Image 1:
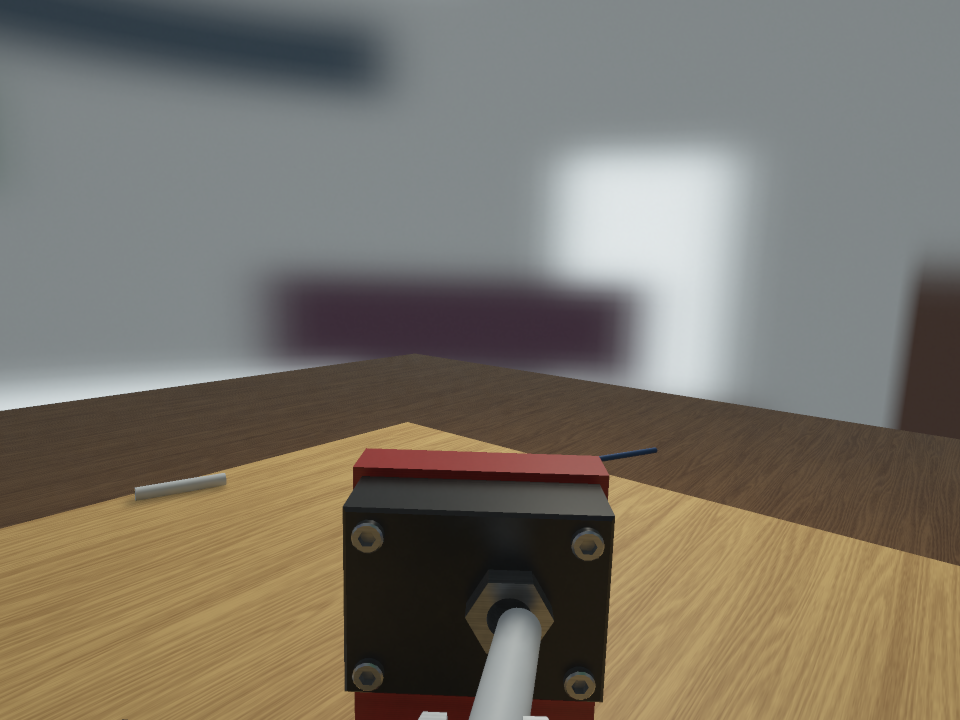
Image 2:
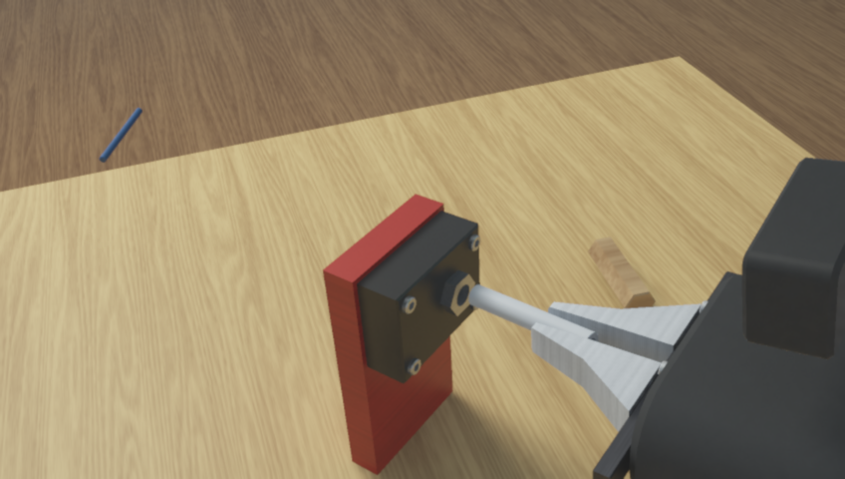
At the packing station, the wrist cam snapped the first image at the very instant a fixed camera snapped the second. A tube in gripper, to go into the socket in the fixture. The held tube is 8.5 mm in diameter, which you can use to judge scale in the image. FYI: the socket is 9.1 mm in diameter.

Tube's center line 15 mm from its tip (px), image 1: [509, 674]
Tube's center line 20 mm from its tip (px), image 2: [516, 311]
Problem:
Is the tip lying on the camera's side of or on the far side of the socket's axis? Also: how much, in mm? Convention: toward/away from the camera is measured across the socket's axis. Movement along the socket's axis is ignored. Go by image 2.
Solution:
0.4 mm to the far side
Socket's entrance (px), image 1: [509, 619]
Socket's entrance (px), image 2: [463, 295]
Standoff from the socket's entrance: 4.9 mm
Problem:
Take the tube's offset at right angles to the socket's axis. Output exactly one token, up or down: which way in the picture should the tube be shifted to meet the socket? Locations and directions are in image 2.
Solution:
down
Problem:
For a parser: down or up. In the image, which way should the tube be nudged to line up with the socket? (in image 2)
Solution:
down
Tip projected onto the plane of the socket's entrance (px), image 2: [465, 290]
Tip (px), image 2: [476, 295]
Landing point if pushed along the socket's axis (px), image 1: [518, 614]
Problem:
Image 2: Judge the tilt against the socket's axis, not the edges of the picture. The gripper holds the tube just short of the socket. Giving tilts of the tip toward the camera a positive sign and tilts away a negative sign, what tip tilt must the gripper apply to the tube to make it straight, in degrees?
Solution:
+11°
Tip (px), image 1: [519, 629]
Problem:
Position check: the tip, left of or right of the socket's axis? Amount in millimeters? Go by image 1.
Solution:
1.8 mm right
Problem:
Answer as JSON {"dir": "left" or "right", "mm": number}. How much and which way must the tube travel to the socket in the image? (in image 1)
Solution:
{"dir": "left", "mm": 1.8}
